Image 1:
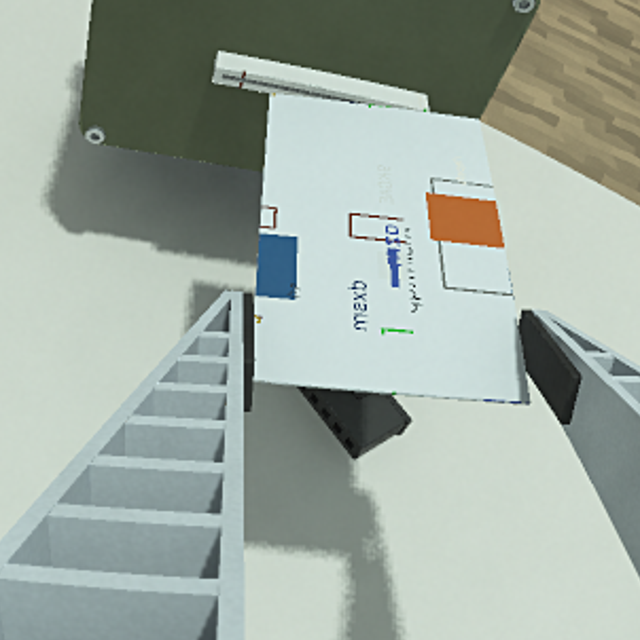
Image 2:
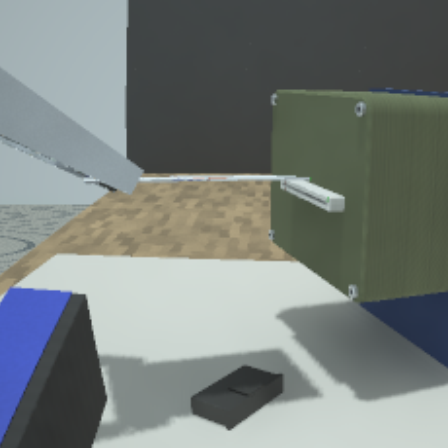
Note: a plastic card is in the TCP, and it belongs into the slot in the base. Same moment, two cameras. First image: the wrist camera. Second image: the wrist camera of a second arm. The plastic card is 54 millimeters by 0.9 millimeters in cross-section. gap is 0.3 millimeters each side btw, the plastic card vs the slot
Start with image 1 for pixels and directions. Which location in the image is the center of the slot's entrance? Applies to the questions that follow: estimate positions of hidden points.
(322, 96)

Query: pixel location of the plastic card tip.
(376, 106)

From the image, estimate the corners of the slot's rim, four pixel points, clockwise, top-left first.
(225, 74), (416, 114), (414, 118), (224, 79)

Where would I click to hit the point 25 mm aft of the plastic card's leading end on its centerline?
(381, 171)

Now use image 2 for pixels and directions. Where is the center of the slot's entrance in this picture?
(302, 192)

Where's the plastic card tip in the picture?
(288, 177)

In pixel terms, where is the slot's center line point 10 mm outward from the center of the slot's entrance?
(281, 193)

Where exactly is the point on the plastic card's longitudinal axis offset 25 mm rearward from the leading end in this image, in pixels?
(231, 178)

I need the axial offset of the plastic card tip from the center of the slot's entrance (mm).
11 mm

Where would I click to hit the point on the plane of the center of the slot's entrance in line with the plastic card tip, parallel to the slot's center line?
(312, 176)

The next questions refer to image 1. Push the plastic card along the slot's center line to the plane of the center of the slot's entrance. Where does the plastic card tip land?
(373, 79)

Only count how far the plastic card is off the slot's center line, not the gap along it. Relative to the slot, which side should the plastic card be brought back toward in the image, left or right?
Left

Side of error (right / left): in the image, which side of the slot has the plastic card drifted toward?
Right

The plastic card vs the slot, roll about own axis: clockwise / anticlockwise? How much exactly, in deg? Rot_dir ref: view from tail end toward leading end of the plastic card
anticlockwise, 7°

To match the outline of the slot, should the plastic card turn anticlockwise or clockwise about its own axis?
clockwise

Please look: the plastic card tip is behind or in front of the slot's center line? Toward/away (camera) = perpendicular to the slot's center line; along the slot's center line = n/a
in front

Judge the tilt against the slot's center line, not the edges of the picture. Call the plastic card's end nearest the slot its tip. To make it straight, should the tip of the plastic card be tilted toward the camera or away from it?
The tip should be tilted 2° toward the camera.

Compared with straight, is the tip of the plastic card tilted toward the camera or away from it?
The tip is tilted 2° away from the camera.

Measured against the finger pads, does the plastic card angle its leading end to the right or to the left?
right

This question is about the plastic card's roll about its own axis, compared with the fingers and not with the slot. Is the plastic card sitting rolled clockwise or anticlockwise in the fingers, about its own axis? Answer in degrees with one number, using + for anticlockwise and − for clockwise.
-1
